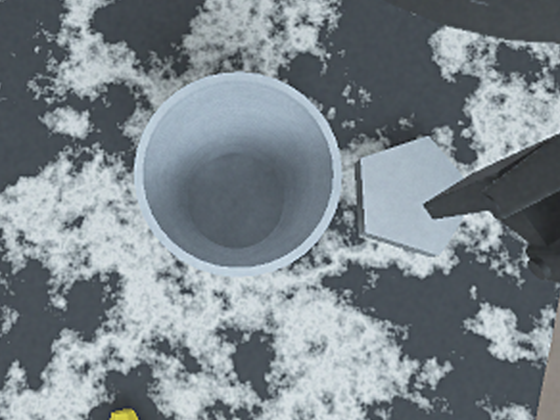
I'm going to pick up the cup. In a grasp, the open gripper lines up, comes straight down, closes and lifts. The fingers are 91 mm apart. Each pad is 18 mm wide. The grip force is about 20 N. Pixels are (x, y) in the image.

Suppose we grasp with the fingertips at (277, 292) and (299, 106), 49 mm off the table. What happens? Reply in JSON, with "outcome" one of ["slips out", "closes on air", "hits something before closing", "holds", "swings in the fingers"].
{"outcome": "holds"}
